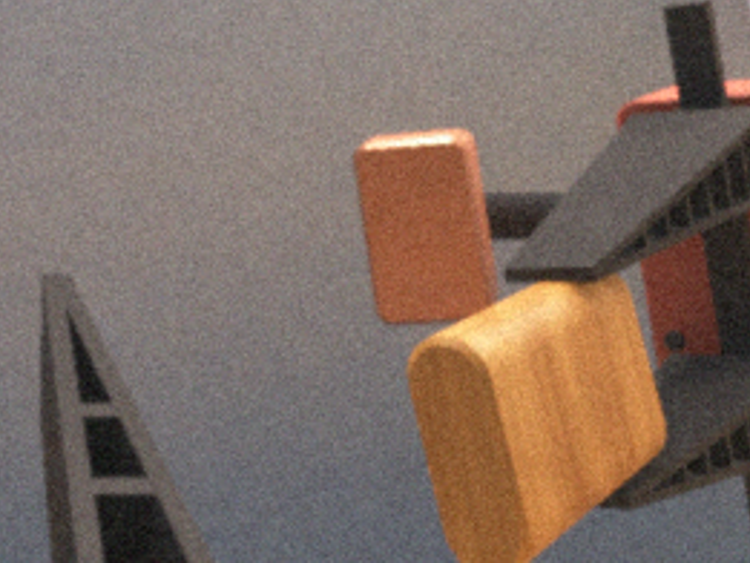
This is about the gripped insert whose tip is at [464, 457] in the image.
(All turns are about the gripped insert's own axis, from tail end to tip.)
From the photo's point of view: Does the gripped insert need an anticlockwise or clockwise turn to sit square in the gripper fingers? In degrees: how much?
Clockwise, 6°
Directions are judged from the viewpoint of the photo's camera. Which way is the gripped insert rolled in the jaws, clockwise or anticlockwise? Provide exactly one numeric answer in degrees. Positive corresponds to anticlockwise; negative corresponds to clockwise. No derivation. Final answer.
6
